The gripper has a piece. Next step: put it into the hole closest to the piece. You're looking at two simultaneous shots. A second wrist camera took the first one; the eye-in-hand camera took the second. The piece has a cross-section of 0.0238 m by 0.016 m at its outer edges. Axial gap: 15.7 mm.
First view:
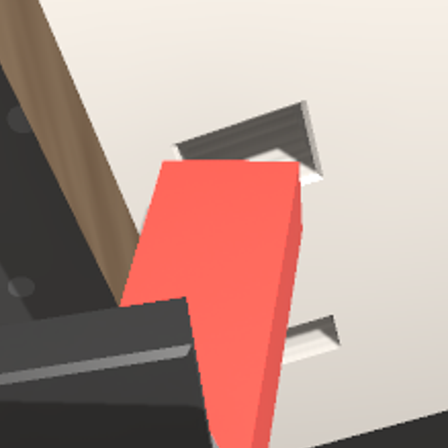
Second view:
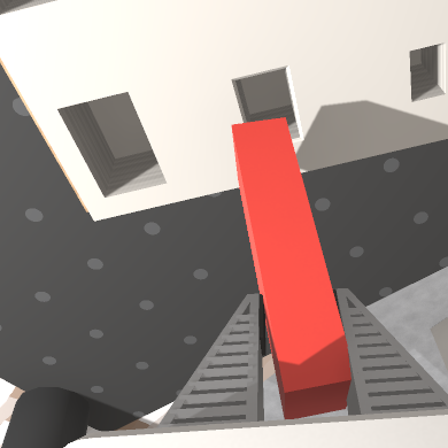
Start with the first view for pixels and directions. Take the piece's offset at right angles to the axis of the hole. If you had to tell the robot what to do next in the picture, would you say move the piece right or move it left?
I'd say move it right.
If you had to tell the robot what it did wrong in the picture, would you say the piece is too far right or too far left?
I'd say it's too far left.
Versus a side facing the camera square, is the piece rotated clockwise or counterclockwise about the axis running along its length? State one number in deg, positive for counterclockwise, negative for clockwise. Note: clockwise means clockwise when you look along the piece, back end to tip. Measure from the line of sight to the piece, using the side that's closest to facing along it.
+15
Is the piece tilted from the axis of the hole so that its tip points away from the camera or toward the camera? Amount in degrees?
2 degrees toward
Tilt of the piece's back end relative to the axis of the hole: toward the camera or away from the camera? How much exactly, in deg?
2 degrees away
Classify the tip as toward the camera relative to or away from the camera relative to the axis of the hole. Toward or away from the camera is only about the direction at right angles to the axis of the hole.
Toward
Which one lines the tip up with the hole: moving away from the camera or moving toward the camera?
Away
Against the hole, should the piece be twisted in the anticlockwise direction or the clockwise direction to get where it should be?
anticlockwise
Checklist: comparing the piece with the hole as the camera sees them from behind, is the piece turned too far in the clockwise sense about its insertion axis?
Yes
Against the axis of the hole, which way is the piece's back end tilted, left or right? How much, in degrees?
18 degrees left
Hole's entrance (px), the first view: (249, 162)
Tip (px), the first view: (234, 196)
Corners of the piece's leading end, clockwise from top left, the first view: (162, 160), (299, 161), (302, 230), (175, 227)
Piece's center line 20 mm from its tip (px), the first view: (216, 277)
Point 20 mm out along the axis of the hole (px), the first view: (267, 225)
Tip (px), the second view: (260, 149)
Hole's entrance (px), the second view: (269, 111)
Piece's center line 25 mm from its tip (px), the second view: (275, 213)
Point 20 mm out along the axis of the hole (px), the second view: (274, 140)
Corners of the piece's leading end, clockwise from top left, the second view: (231, 124), (285, 117), (285, 171), (237, 179)
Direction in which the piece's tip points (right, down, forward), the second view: [-0.20, -0.85, 0.49]
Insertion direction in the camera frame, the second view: [-0.11, -0.67, 0.74]
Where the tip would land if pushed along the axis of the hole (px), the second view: (257, 126)
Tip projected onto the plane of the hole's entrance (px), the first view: (221, 147)
